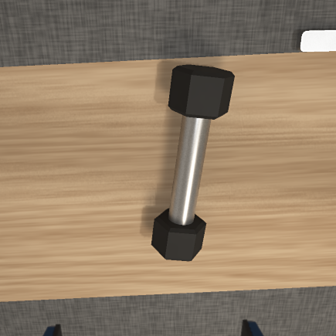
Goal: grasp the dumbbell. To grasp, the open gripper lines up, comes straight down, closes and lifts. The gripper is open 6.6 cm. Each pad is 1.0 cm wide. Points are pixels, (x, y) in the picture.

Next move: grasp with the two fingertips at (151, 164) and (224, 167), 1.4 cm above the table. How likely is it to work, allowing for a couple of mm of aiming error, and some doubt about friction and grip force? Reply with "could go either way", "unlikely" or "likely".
likely
